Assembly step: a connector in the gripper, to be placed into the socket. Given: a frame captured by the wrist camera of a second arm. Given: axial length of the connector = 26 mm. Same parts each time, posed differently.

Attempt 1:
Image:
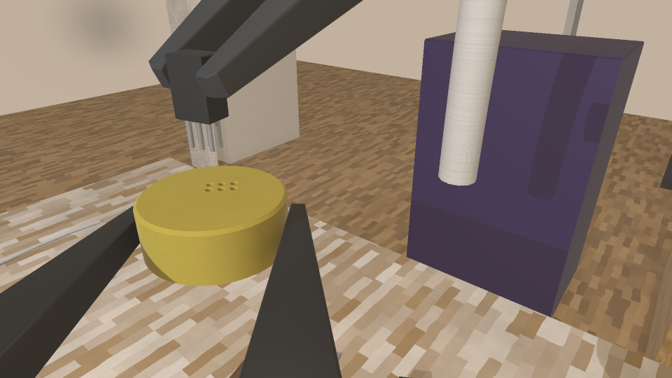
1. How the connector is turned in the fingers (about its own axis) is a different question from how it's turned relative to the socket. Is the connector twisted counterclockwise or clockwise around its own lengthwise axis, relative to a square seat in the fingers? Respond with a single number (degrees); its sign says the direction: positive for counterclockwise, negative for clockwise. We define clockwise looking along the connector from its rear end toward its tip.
7

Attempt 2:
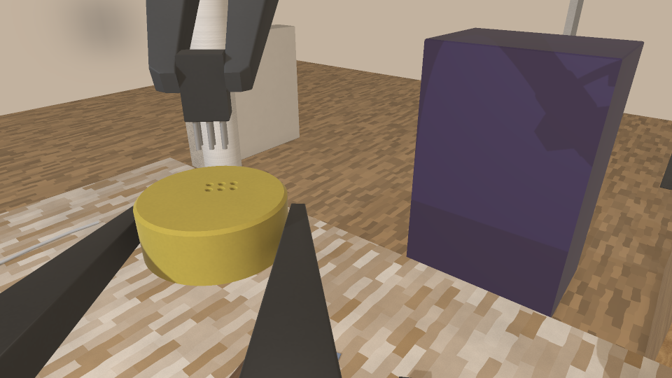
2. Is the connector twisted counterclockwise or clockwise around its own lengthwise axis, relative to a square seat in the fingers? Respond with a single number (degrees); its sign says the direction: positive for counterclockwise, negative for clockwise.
0
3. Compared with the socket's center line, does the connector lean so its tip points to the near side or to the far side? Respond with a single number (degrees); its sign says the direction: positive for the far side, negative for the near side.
0
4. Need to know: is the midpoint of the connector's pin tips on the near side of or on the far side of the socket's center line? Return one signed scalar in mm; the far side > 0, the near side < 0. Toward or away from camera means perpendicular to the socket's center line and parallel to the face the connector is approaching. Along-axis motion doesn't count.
-1.0

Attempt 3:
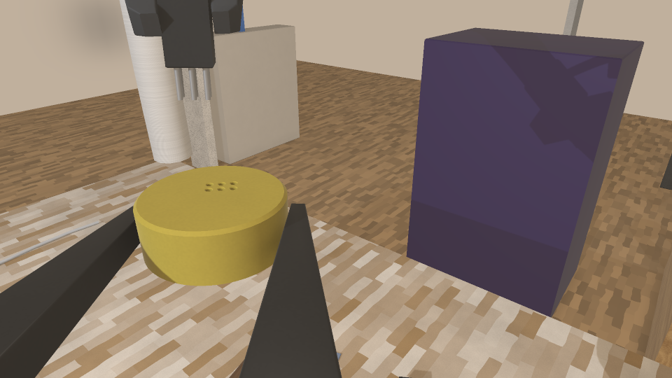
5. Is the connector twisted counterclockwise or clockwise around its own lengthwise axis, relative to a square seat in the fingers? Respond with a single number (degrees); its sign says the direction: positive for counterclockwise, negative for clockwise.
-5
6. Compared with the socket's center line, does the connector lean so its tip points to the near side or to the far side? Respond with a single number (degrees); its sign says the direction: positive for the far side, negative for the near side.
-2

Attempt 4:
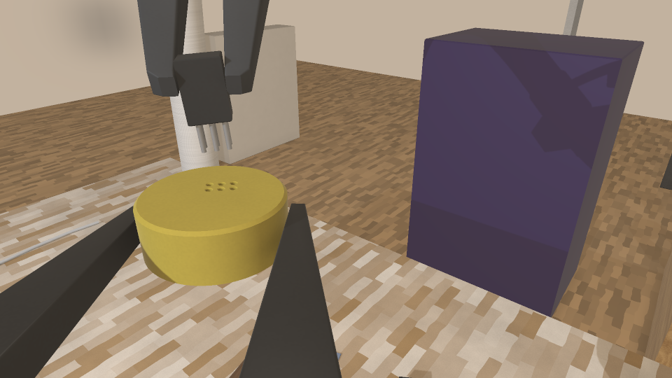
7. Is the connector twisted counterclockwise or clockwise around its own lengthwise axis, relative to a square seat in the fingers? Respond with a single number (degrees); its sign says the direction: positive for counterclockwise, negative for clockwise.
0
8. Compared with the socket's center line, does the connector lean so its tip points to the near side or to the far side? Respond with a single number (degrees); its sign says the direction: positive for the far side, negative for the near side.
0
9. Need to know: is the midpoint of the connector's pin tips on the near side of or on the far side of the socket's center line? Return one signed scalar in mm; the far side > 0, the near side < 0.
0.0

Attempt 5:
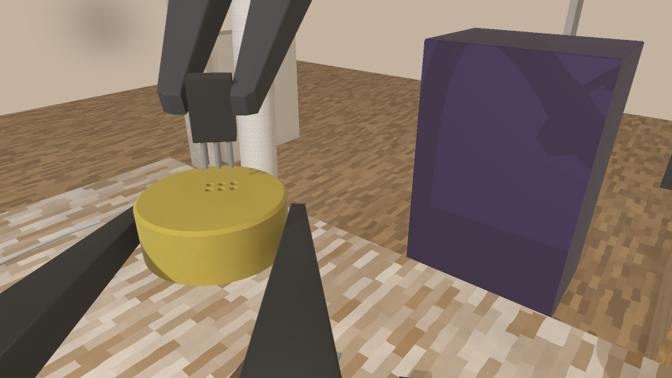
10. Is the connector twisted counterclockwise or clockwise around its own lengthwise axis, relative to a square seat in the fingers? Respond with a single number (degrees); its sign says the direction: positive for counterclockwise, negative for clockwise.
9
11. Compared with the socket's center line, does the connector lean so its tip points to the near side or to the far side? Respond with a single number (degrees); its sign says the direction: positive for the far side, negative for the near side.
0
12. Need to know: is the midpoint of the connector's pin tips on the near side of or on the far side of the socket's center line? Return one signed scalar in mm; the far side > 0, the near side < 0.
0.1

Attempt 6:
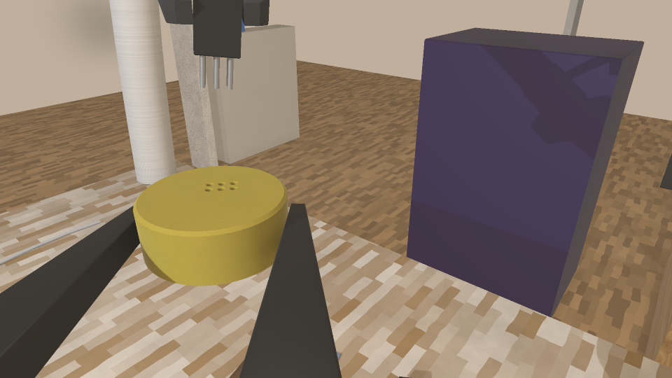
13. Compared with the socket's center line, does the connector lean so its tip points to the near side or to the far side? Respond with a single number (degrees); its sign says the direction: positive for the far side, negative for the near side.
0
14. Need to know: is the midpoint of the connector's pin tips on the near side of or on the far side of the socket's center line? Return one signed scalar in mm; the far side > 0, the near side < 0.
1.6

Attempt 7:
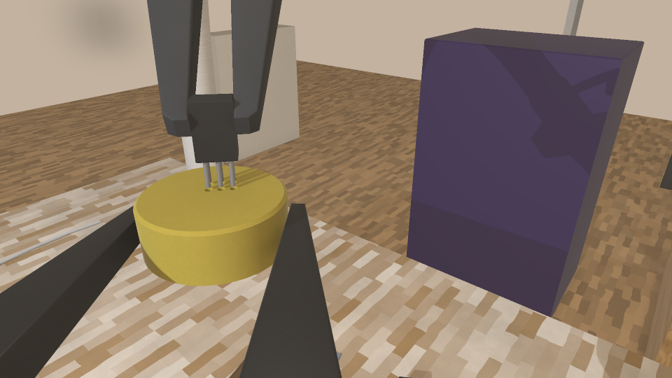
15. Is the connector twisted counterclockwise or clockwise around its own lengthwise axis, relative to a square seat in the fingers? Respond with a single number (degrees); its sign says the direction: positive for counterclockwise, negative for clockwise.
0
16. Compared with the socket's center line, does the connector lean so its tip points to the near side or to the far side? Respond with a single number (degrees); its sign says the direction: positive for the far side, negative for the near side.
0
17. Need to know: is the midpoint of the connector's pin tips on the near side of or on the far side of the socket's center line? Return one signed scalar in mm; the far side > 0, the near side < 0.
0.0

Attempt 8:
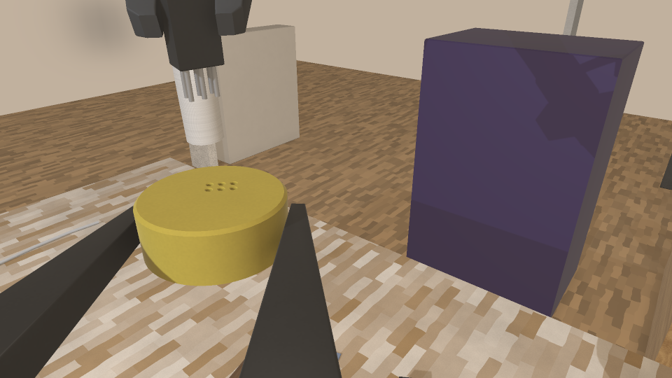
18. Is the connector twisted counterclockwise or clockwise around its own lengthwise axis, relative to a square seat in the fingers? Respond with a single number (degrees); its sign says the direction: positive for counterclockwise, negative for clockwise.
25
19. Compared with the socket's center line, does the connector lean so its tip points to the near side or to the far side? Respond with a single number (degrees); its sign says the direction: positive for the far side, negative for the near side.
3
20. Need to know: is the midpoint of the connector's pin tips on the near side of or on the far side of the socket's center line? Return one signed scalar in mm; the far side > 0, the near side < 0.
-0.1
